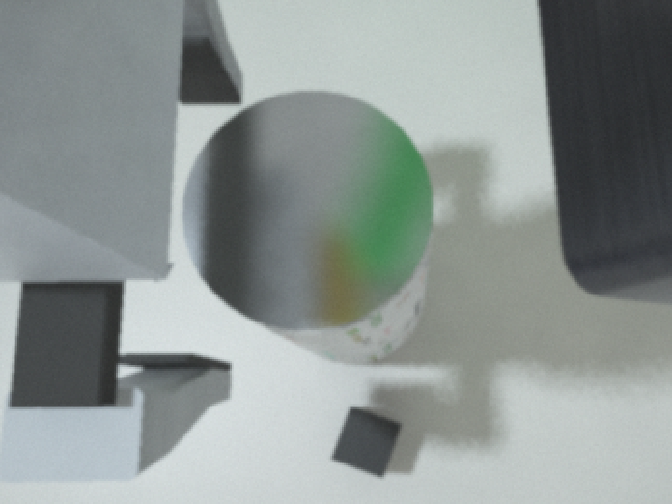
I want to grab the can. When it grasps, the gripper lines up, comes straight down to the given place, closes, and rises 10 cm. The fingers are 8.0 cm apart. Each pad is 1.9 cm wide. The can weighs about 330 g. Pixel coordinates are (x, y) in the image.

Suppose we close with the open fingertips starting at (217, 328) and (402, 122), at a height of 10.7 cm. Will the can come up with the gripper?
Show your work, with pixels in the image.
Way in: clear.
The fingers overlap it by 1.5 cm from their tips.
Width at the pads: 6.5 cm
Once gripped, the pads press on it head-on.
Weight: about 330 g
Center of mass: (336, 262), 0.1 cm horizontally from the middle of where it's gripped
The pads can hold that.
Answer: Yes
